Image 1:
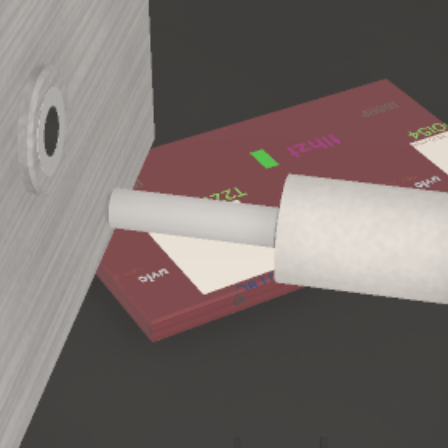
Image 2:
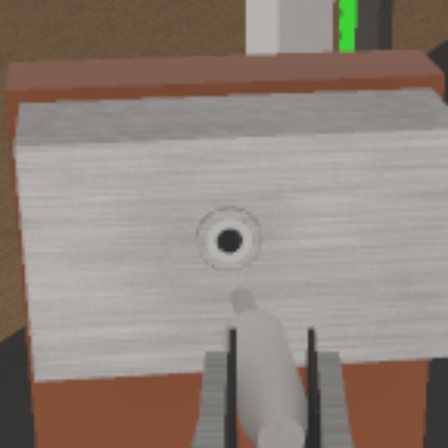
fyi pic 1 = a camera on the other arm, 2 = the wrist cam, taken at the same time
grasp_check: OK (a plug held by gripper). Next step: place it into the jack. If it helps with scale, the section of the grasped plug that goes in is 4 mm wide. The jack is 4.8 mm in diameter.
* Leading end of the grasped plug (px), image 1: [108, 207]
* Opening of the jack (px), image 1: [51, 131]
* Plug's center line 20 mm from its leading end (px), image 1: [302, 231]
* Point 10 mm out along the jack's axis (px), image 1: [153, 143]
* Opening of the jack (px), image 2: [229, 241]
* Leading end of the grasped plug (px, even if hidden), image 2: [241, 296]
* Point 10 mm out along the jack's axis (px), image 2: [235, 261]
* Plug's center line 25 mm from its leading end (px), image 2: [258, 356]
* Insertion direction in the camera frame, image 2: [-0.12, -0.44, 0.89]
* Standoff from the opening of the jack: 4.5 mm
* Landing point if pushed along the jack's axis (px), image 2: [238, 286]
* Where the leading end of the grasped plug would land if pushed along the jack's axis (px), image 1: [64, 201]
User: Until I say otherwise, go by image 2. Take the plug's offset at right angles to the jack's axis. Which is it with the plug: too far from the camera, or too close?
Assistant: Too far from the camera, 9.2 mm.
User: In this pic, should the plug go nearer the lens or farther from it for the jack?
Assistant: Nearer
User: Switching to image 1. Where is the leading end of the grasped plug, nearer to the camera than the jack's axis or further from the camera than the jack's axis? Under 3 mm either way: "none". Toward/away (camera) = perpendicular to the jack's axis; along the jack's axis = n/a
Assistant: Further
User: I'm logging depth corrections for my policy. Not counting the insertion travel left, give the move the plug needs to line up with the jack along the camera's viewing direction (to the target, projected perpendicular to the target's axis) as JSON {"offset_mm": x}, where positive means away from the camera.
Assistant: {"offset_mm": -6.4}
